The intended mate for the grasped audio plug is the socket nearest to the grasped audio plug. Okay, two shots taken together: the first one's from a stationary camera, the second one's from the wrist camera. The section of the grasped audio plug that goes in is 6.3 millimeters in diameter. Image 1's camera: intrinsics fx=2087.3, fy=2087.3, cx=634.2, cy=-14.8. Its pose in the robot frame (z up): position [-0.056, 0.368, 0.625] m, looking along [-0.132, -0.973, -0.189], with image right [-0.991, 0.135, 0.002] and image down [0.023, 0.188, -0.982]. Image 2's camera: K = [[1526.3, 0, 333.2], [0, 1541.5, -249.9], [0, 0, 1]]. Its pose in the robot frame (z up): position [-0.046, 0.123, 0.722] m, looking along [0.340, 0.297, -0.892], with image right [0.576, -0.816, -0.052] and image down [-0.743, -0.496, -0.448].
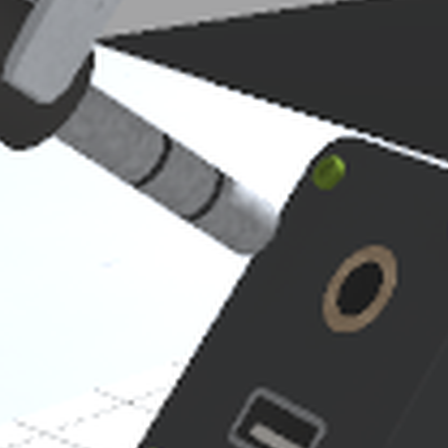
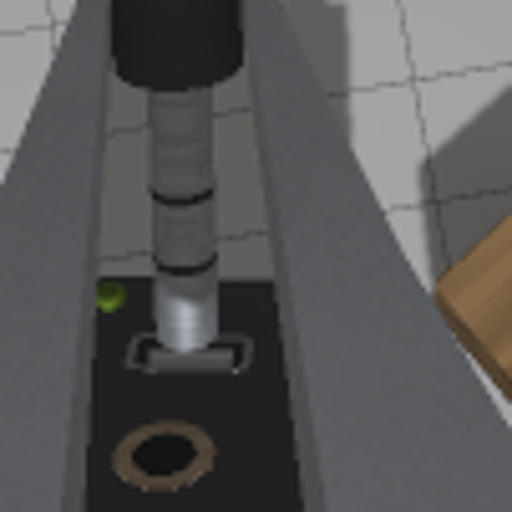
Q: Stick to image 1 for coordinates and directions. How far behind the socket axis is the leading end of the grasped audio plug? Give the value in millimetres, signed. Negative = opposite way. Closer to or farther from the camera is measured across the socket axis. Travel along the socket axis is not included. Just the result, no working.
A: 2.7

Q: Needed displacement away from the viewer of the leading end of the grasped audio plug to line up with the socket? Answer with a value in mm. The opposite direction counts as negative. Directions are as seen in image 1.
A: -2.7
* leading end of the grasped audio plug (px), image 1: x=261, y=233
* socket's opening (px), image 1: x=360, y=289
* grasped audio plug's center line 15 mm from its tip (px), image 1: x=159, y=166
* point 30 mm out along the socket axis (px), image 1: x=162, y=157
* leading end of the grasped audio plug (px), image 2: x=188, y=339
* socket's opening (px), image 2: x=164, y=454
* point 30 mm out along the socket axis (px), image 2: x=153, y=188
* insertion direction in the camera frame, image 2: [0.01, 0.98, 0.22]
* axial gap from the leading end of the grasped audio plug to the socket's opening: 13.0 mm
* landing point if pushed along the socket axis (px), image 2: x=191, y=451
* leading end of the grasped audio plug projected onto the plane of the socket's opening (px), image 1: x=343, y=287
